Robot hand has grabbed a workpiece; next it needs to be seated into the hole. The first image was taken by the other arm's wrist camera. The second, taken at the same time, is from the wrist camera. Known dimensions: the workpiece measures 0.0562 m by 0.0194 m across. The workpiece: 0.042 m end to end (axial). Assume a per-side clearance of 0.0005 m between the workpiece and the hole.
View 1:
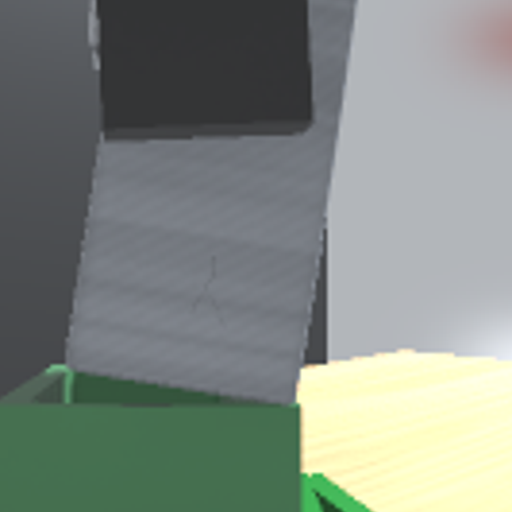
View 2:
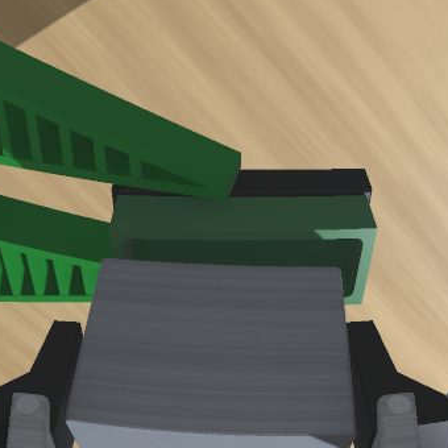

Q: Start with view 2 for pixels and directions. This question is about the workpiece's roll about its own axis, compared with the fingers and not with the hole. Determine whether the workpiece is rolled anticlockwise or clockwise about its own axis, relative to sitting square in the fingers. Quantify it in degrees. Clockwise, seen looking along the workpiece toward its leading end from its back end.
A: 0°

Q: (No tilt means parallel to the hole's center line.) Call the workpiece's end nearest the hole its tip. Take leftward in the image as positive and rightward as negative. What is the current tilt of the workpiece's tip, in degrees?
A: -3°

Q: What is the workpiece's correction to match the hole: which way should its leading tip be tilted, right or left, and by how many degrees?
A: Left, 3 degrees

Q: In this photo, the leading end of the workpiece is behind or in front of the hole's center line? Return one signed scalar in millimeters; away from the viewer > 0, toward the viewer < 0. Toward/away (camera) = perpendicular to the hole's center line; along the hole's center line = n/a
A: +2.7

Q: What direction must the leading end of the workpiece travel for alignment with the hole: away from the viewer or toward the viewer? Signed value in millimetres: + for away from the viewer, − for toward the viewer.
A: -2.7

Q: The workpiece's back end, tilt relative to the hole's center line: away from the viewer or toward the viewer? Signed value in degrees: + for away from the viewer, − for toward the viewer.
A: +9

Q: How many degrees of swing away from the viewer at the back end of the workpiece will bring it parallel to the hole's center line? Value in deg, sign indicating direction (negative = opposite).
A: -9
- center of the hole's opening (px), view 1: (146, 380)
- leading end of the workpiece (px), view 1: (173, 357)
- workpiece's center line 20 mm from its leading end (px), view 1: (203, 169)
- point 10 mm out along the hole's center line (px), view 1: (146, 290)
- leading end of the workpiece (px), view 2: (220, 288)
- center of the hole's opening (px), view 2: (242, 271)
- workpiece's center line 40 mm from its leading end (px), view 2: (209, 441)
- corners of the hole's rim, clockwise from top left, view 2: (121, 238), (364, 237), (352, 297), (129, 297)
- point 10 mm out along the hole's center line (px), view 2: (243, 301)
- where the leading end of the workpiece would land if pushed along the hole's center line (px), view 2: (220, 279)
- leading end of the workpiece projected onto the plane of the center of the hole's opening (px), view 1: (173, 384)

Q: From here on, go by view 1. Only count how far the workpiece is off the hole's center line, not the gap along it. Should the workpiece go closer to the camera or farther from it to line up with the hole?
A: Farther
